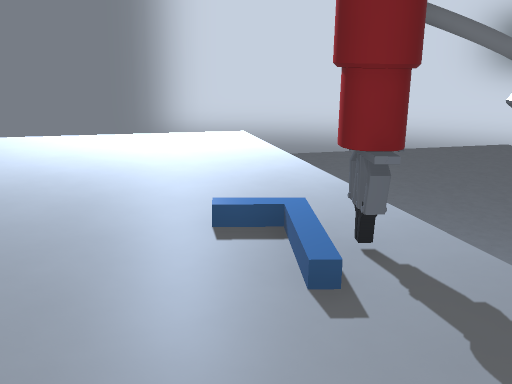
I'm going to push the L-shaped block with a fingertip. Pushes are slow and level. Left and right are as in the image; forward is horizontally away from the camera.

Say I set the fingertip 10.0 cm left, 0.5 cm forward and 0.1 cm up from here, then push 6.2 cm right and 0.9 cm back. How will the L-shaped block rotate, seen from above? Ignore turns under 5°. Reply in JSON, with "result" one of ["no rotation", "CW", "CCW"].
{"result": "CCW"}
